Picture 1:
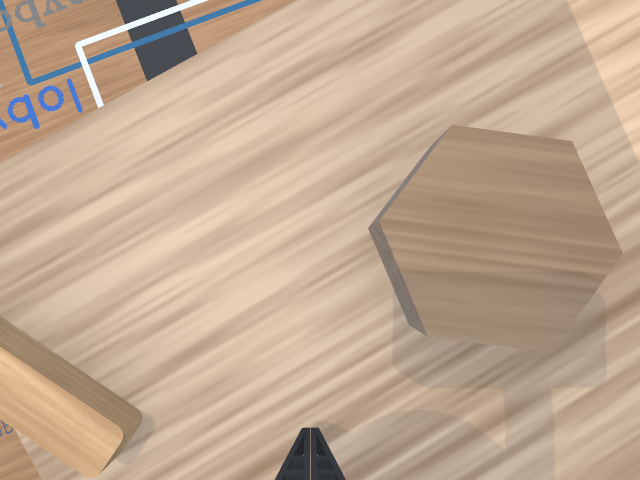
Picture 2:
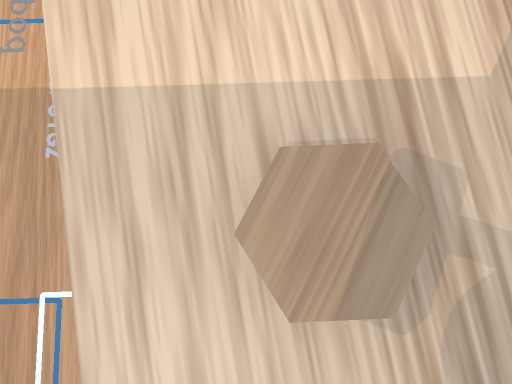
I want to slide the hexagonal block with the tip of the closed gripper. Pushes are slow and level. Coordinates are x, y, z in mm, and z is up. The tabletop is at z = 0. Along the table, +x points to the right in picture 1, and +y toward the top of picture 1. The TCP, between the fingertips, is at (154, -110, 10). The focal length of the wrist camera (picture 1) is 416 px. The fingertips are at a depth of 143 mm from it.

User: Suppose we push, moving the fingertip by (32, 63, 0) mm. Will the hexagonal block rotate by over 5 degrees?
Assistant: Yes.
